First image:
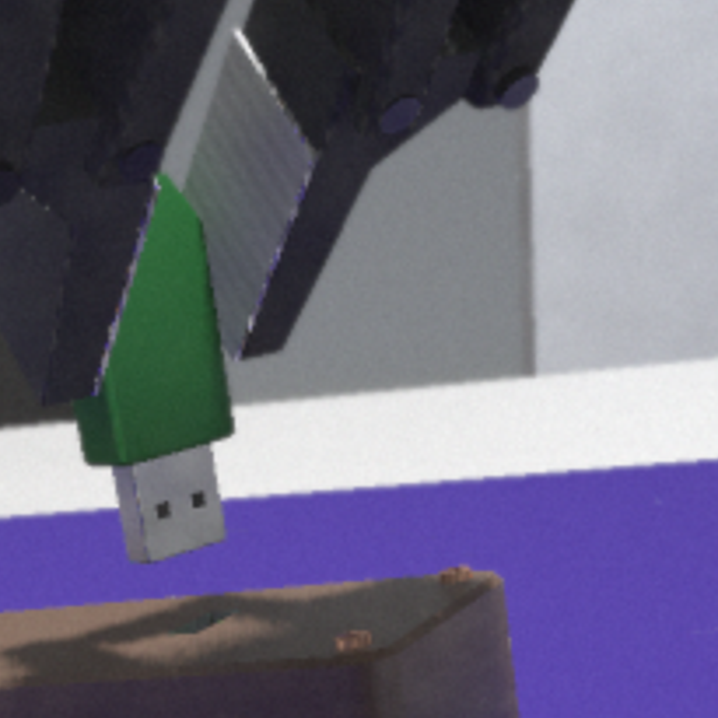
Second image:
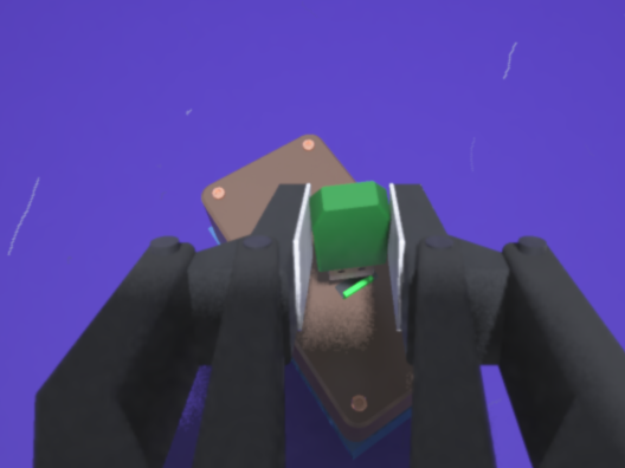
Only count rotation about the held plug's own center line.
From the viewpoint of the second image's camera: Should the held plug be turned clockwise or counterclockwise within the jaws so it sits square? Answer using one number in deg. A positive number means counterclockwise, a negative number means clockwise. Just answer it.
-8
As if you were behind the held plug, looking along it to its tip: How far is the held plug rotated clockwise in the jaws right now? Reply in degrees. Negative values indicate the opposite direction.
-8
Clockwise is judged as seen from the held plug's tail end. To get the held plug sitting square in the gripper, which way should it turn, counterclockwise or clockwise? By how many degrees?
8 degrees clockwise
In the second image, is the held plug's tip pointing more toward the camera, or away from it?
Away
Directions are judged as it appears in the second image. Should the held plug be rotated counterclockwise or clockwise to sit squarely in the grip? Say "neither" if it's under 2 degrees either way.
Clockwise
